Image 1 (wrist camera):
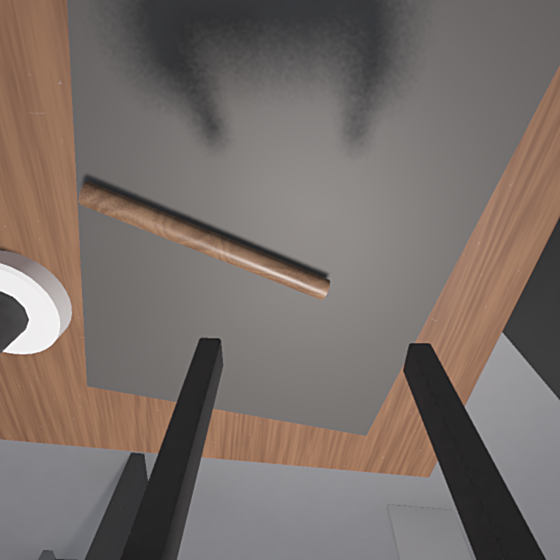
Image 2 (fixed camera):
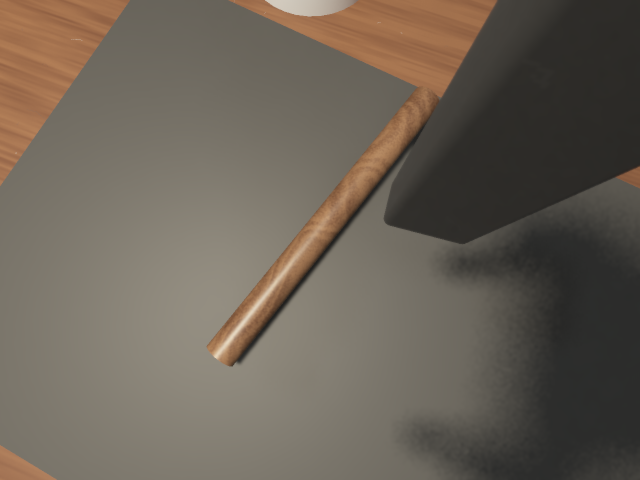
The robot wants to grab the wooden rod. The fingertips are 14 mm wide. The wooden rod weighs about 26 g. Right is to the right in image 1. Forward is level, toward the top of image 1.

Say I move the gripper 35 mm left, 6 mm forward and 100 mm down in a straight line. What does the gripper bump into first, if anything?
Nothing
